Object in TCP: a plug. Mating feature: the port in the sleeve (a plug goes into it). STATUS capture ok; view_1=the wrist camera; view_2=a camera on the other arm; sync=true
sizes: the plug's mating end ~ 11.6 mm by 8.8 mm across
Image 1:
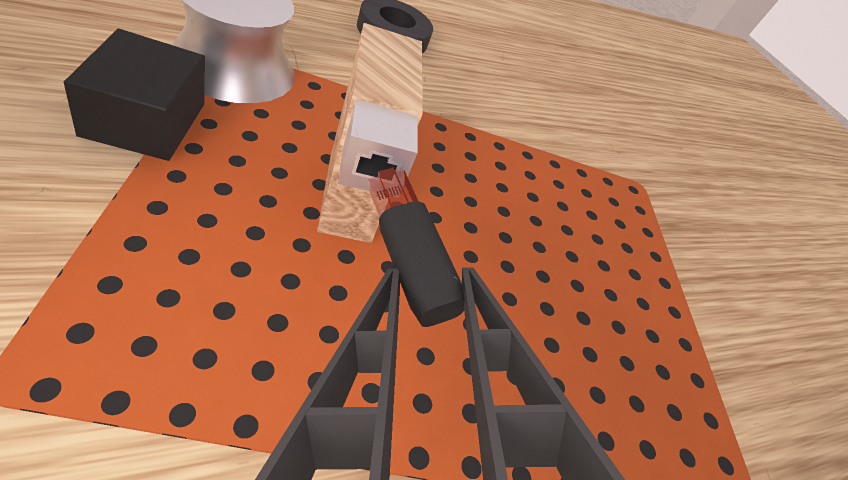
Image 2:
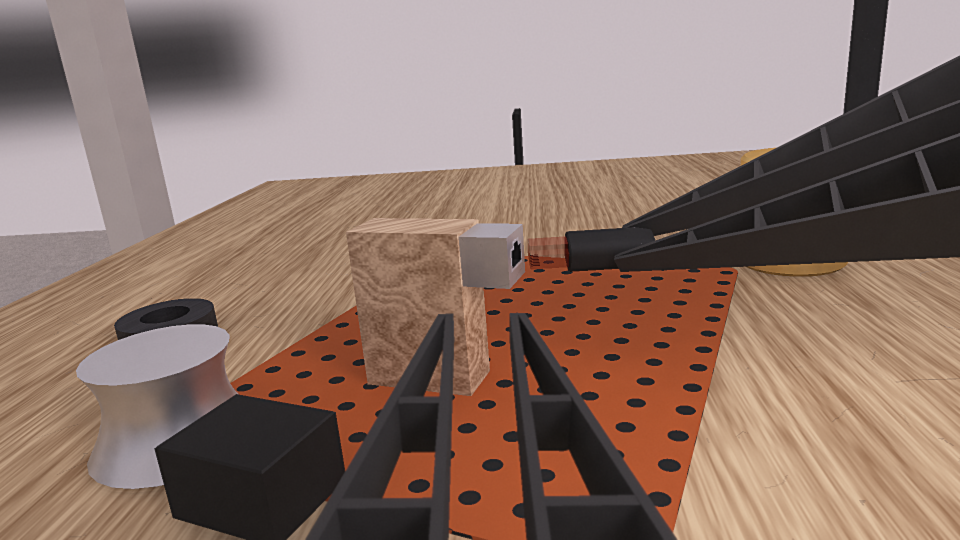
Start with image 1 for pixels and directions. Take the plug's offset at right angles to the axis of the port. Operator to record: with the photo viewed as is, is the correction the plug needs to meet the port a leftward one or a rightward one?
Leftward

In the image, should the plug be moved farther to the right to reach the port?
No

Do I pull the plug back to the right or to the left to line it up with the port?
left

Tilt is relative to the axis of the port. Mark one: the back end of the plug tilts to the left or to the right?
right

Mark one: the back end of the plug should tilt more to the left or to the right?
left

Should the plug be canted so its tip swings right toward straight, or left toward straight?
Right

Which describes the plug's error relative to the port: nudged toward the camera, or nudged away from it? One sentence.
It's nudged away from the camera.

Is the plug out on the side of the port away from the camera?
Yes

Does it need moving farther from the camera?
No.

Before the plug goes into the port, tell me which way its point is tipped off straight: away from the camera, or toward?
Toward

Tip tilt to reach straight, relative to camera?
6° away from the camera.

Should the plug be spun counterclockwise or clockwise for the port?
Clockwise

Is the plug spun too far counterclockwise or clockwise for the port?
Counterclockwise
